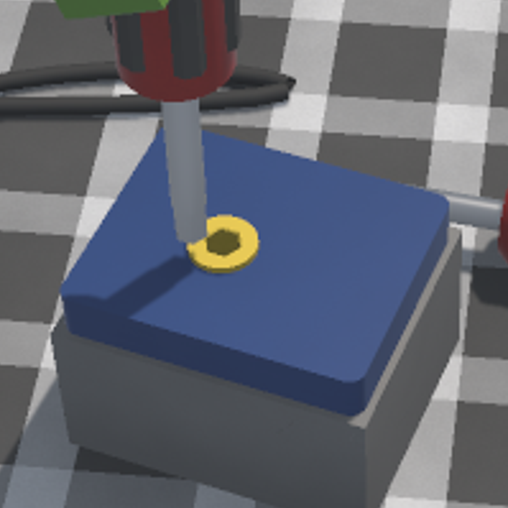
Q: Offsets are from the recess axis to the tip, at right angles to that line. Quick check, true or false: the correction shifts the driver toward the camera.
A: False

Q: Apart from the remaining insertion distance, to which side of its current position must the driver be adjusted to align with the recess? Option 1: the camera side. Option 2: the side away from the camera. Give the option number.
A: 2

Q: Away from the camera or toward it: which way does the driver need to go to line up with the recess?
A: away

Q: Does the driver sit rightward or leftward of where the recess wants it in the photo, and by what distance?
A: Leftward, 7 mm
